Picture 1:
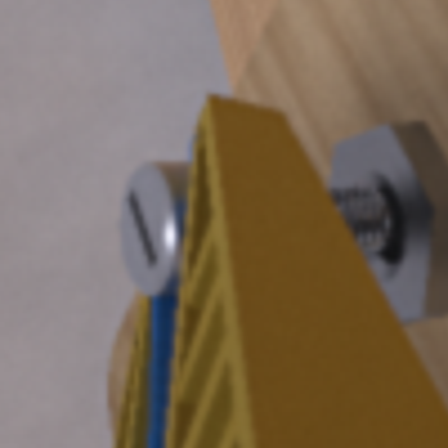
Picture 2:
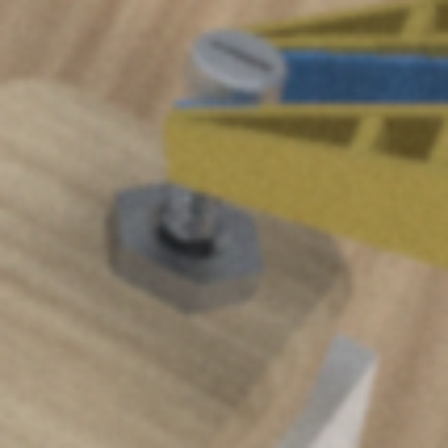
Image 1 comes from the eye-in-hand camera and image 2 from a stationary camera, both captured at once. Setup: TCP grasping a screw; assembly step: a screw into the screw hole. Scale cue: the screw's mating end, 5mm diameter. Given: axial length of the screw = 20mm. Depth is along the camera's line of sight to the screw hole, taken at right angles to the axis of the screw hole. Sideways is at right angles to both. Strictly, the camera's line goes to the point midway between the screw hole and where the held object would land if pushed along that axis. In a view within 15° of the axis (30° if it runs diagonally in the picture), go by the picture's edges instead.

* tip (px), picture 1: (373, 218)
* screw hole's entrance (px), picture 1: (376, 226)
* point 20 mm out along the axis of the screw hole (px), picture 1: (155, 245)
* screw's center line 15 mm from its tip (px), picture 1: (206, 225)
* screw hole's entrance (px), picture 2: (189, 231)
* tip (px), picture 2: (188, 225)
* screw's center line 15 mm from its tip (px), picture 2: (226, 101)
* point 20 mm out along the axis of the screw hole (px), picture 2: (251, 68)
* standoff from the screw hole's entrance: 0.3 mm
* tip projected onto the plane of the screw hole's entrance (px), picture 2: (187, 227)
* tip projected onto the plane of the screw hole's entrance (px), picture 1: (376, 218)
